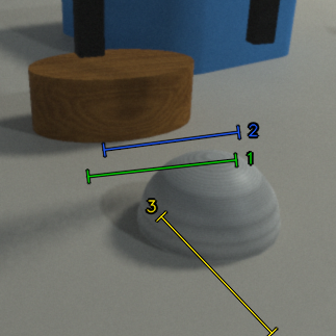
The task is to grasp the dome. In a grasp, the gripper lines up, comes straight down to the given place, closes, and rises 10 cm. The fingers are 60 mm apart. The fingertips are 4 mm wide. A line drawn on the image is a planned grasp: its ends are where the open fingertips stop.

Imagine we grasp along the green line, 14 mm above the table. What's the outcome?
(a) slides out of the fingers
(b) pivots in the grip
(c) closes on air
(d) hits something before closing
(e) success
a
